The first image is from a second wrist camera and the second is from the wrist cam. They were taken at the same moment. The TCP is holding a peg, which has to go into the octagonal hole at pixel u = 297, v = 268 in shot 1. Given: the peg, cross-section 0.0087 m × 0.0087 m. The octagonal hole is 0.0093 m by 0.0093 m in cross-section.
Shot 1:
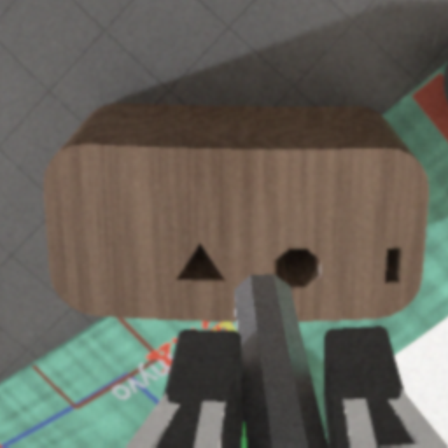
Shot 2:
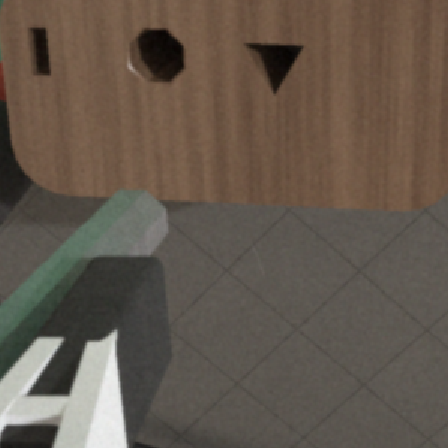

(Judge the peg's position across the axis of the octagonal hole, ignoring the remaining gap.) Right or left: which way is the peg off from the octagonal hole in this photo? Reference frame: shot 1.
It's off to the left.

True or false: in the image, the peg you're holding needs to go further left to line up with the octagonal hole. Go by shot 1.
False

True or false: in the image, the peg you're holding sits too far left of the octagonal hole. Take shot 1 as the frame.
True

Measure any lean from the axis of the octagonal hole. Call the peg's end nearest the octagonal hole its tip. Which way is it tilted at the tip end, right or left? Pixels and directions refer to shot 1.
left

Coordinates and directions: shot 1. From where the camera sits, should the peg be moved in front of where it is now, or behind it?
behind

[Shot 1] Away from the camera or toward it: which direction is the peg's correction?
Away from the camera.
